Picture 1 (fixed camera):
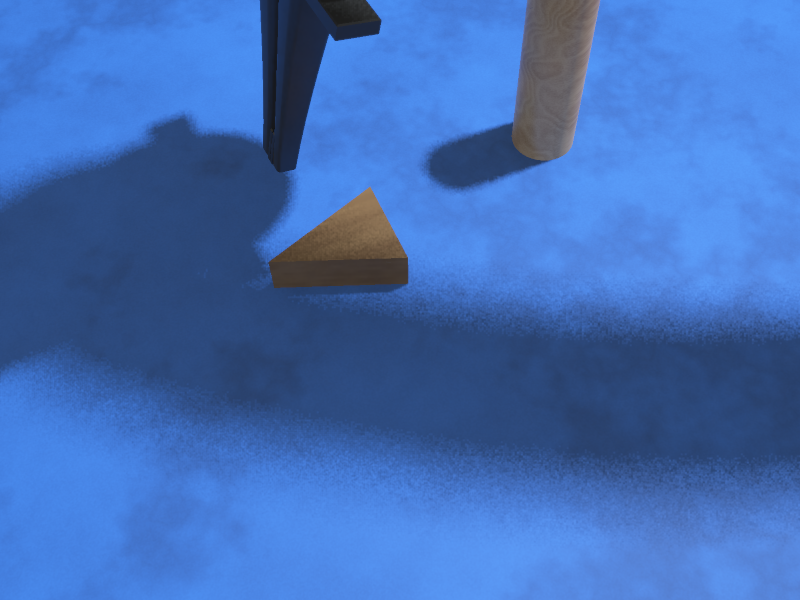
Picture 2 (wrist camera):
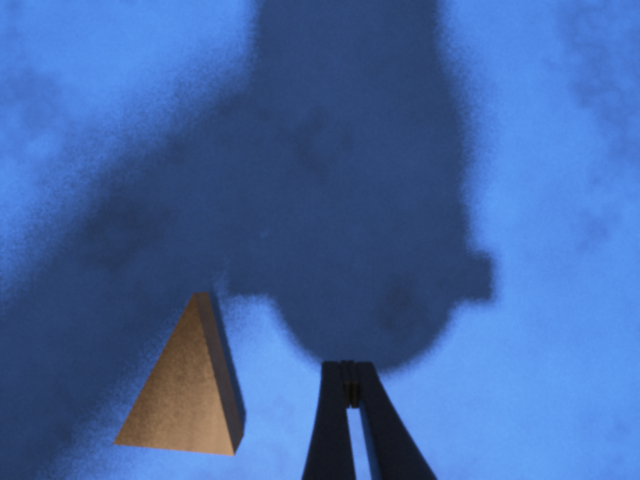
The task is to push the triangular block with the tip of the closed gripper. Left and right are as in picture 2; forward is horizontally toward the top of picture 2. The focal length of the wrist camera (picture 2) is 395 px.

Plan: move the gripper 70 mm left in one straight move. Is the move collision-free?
No.

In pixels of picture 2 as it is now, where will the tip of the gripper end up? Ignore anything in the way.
[129, 371]

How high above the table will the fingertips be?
11 mm

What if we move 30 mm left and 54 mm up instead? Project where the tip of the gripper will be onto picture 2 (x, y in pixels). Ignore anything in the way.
[208, 437]

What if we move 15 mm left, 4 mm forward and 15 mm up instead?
[297, 368]
